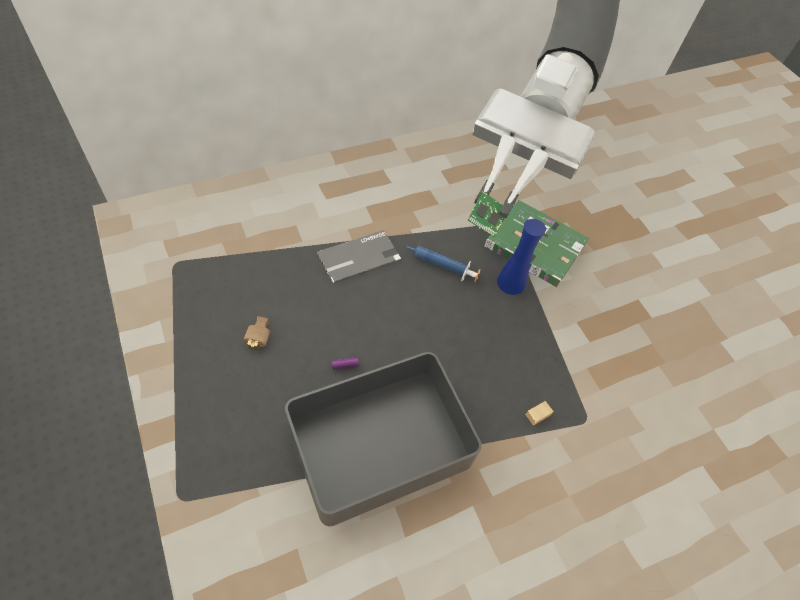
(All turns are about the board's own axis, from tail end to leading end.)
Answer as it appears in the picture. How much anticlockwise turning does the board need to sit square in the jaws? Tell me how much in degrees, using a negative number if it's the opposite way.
17
